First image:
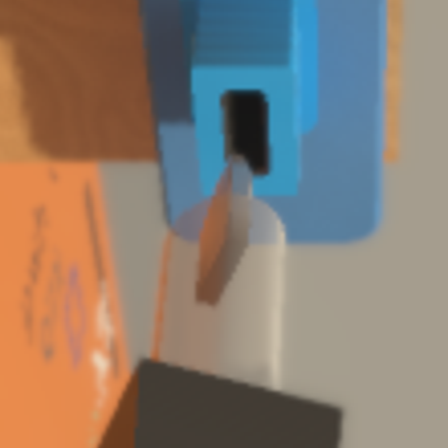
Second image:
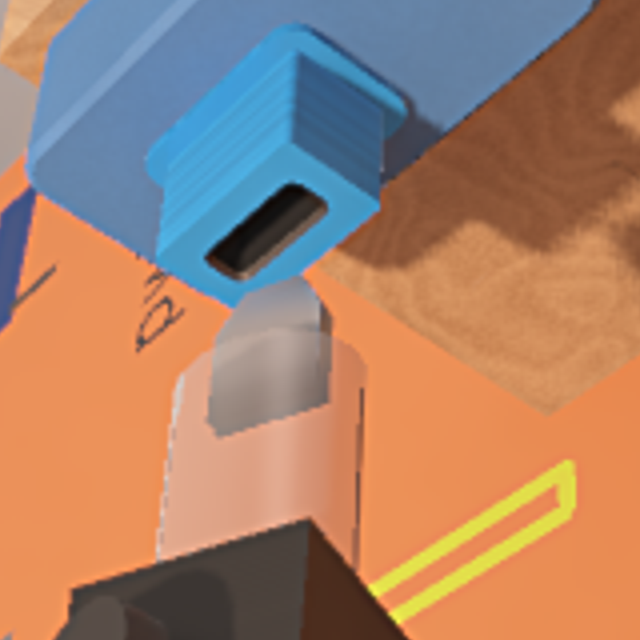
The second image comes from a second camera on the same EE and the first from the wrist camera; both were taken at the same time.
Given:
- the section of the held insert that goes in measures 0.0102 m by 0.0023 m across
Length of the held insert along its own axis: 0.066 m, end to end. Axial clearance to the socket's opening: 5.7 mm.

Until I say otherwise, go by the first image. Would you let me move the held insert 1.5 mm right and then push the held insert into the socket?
No. Turn the held insert 22 deg counterclockwise, as seen from its tail end. Then make that move, and guide it straight in.
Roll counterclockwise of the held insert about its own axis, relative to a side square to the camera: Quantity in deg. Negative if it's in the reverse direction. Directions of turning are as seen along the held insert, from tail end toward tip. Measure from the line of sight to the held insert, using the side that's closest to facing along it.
-16
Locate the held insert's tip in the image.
(228, 172)
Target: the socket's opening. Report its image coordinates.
(246, 134)
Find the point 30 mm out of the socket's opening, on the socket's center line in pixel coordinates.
(231, 351)
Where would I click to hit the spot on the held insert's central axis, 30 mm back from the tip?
(211, 399)
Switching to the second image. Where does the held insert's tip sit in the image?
(276, 288)
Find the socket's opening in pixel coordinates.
(265, 233)
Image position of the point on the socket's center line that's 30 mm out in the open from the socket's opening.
(243, 501)
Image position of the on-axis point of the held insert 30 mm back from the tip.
(255, 568)
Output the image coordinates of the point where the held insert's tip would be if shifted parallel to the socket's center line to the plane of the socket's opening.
(280, 242)
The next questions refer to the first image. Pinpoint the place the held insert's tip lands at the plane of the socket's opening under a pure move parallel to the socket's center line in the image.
(231, 135)
